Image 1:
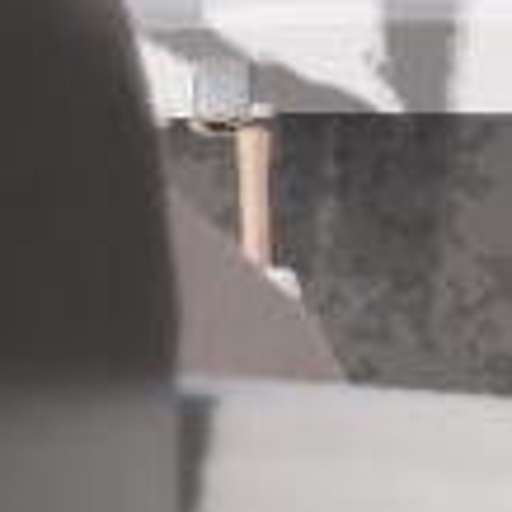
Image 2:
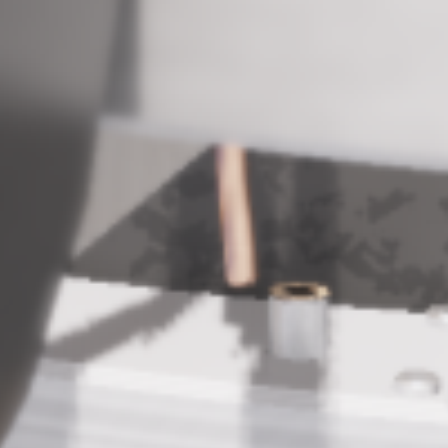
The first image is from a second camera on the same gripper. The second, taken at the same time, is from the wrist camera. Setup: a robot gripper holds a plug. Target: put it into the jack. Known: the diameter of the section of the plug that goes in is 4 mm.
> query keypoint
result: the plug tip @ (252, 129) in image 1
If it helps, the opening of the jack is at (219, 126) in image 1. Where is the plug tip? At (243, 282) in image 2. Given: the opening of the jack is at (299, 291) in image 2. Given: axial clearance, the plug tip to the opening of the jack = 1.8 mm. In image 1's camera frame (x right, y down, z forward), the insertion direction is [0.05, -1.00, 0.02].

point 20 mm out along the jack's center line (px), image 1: (206, 285)
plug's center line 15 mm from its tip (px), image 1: (258, 251)
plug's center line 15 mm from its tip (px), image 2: (231, 163)
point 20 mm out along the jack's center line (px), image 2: (303, 135)
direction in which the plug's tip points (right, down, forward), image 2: [0.08, 1.00, -0.01]
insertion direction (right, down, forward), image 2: [-0.04, 1.00, 0.03]
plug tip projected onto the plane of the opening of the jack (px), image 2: (243, 297)
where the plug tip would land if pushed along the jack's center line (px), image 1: (253, 114)
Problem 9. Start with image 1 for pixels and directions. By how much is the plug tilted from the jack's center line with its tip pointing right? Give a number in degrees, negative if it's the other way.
-7
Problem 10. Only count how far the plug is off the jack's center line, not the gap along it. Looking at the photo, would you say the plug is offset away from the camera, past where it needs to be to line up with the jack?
No
